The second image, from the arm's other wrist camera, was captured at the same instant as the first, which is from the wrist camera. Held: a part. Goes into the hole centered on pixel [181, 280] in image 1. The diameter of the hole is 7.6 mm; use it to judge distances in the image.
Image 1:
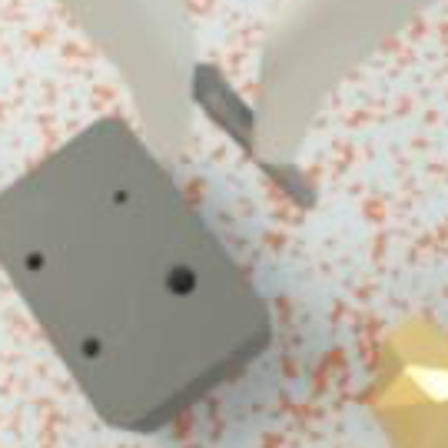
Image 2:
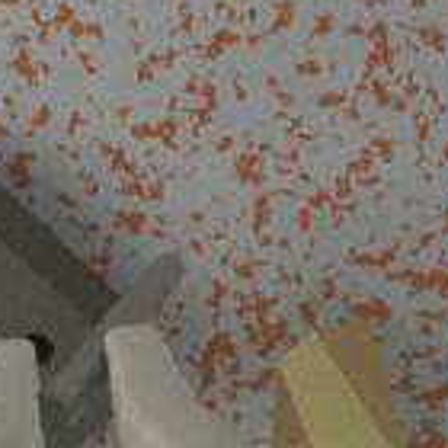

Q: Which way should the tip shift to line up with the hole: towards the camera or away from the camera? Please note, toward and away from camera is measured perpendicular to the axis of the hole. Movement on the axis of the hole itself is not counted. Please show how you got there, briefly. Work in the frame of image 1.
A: Image 1: tip at [305, 196], hole at [181, 280]
Image 2: tip at [168, 269], hole at [37, 351]
Let g be the gap along the axis, d the offset away from image 1's camera, and s the offset to the right in image 1
s ≈ 36.8 mm
In image 1 it looks -0.9 mm out along the axis: 0.29 g + 0.91 d - 0.3 s = -0.9
In image 2 it looks -24.8 mm out along the axis: 0.43 g - 0.65 d - 0.63 s = -24.8
Solving: g = 8.8 mm, d = 8.3 mm
Final answer: towards
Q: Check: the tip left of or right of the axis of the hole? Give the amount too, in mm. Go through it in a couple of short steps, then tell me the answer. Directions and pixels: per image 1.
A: Tip at [305, 196], hole at [181, 280]
Gap along the axis ≈ 9.1 mm
Pushed straight in, it lands at [305, 208]
Its miss has a component of 140.3 px right
Scale that way ≈ 3.82 px/mm
Offset = 140.3 / 3.82 = 36.7 mm
Final answer: right, 36.7 mm
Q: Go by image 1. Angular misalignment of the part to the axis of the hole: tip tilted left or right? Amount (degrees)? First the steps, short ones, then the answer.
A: Tip at [305, 196]
50 mm back along its center line: [231, 112]
If it were straight, that would be at [301, 106]
The difference has a component of 67.2 px left
At about 5.17 px/mm, that's 67.2 / 5.17 = 13.0 mm
Its tail end leans asin(13.0 / 50) = 15° that way, so its tip points right
Final answer: right, 15°
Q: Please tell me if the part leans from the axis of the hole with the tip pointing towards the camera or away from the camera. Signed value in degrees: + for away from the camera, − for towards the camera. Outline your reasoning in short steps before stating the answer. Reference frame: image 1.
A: If it were straight, the part would be seen about 20° from end-on
It's seen about 26° from end-on
Its tail end leans 26 - 20 = 6° away from the camera, so its tip points towards the camera
Final answer: -6
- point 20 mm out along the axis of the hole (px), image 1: [167, 259]
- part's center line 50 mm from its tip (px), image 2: [82, 374]
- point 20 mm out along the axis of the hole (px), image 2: [24, 390]
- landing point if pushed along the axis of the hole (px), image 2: [168, 255]
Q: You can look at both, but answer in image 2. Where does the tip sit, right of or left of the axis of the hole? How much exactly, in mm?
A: right, 24.3 mm
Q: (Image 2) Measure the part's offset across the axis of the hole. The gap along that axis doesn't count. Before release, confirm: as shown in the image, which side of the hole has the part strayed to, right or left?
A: Right
